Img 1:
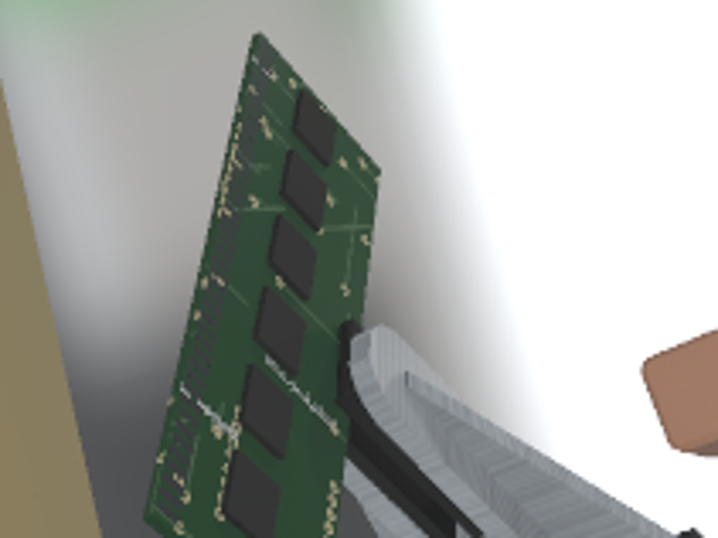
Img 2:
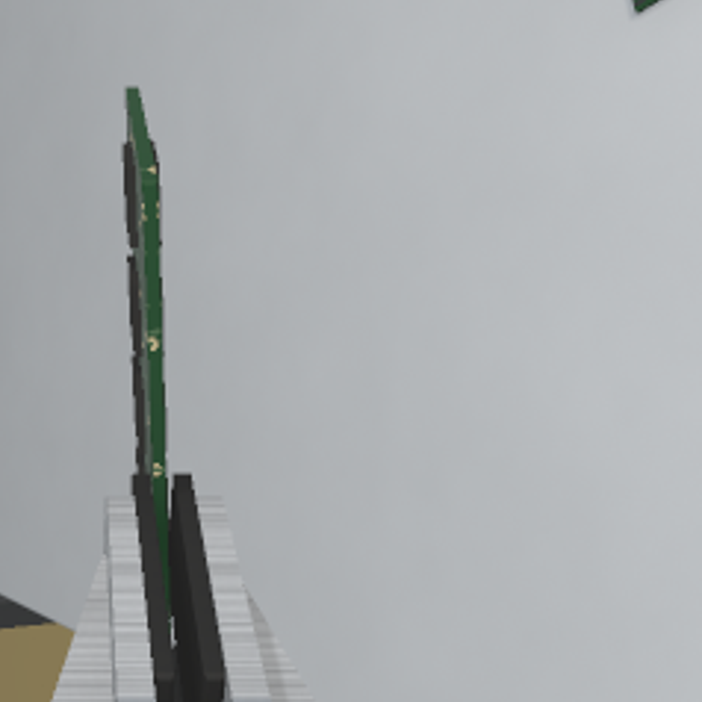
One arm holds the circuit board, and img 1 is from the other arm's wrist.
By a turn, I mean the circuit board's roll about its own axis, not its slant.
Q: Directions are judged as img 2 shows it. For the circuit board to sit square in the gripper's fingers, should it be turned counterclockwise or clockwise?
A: clockwise

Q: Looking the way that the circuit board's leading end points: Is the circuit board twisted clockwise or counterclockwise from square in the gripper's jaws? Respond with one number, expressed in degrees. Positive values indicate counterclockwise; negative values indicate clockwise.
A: 4

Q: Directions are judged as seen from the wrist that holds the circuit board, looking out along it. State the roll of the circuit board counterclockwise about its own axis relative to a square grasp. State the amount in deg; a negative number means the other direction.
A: 4
